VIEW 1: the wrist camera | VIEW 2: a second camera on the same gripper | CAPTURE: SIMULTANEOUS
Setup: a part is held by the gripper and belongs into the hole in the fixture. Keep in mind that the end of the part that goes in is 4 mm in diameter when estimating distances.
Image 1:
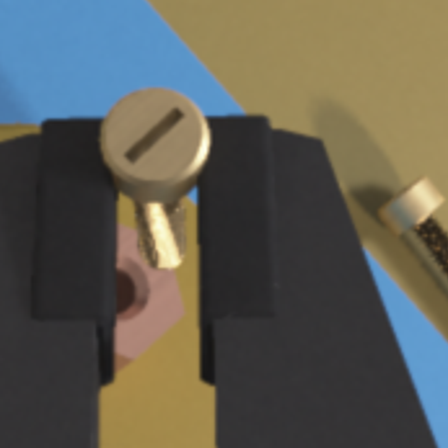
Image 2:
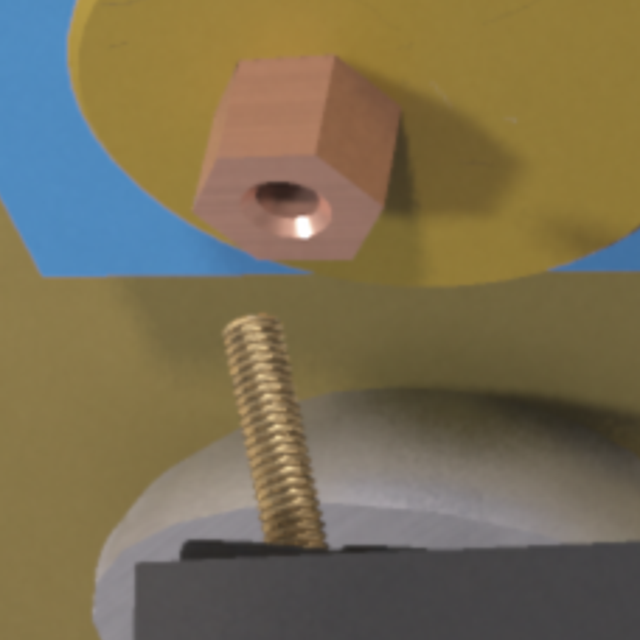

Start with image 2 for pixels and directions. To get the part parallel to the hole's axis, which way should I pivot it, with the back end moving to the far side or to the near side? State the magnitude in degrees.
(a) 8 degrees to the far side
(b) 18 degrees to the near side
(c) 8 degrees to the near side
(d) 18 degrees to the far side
c
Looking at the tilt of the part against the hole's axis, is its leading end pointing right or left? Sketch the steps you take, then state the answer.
Leading end at (252, 326)
10 mm back along its center line: (280, 468)
If it were straight, that would be at (224, 455)
The difference has a component of 57.5 px right
At about 16.18 px/mm, that's 57.5 / 16.18 = 3.6 mm
Its back end leans asin(3.6 / 10) = 21° that way, so its leading end points left
So: Left
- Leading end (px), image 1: (162, 248)
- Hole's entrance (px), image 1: (116, 286)
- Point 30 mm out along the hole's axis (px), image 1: (256, 168)
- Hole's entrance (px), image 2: (285, 209)
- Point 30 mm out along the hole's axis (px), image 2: (205, 598)
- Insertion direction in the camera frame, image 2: [0.28, -0.81, 0.52]
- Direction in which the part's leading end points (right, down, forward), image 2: [-0.09, -0.89, 0.44]
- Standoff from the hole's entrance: 9.8 mm
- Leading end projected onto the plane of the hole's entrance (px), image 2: (276, 209)
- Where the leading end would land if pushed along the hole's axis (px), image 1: (121, 282)
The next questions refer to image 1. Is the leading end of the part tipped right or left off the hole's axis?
Right
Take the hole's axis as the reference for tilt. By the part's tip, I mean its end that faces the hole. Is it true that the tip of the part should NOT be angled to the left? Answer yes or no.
no
